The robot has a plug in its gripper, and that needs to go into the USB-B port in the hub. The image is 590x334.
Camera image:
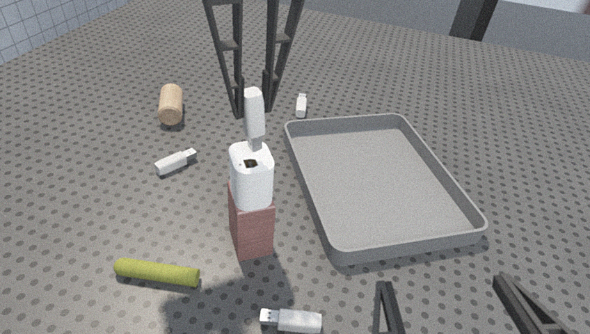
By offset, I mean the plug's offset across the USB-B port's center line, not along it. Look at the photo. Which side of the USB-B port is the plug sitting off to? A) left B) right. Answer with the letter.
B
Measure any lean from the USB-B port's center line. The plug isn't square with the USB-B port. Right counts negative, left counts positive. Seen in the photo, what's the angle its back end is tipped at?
4°
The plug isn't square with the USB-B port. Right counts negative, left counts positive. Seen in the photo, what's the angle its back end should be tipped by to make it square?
-4°
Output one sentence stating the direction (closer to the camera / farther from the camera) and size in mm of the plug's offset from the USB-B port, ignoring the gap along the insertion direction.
The plug is 4 mm farther from the camera.
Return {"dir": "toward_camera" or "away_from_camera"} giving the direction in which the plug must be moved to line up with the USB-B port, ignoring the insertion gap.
{"dir": "toward_camera"}
